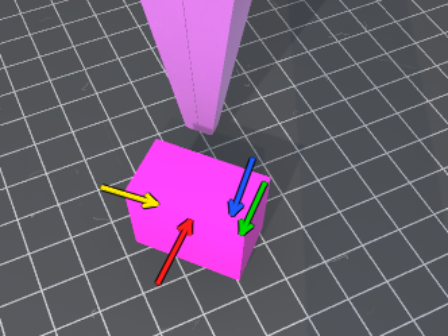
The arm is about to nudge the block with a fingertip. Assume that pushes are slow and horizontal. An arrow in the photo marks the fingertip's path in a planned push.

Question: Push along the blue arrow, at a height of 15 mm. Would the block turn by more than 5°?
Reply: Yes.
